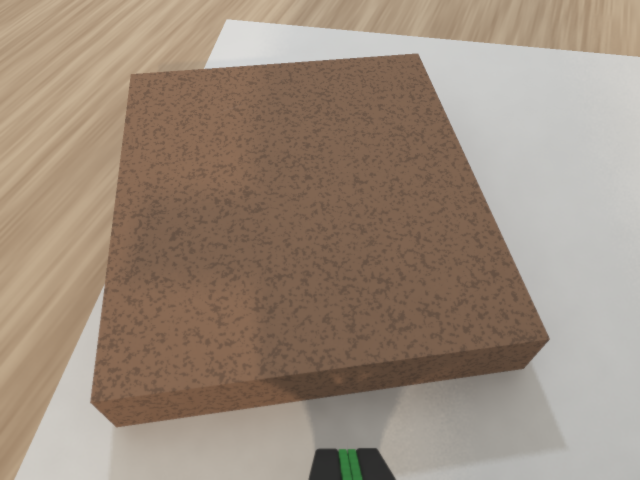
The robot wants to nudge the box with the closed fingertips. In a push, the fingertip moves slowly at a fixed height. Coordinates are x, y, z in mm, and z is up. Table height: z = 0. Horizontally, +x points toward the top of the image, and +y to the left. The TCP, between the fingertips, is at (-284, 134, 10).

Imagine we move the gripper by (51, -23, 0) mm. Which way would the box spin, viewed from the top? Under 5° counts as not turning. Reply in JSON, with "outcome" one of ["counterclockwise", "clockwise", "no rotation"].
{"outcome": "counterclockwise"}

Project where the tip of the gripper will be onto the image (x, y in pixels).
(414, 303)

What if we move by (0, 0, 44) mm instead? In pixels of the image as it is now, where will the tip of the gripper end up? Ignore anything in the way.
(361, 423)

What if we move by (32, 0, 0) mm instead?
(343, 358)
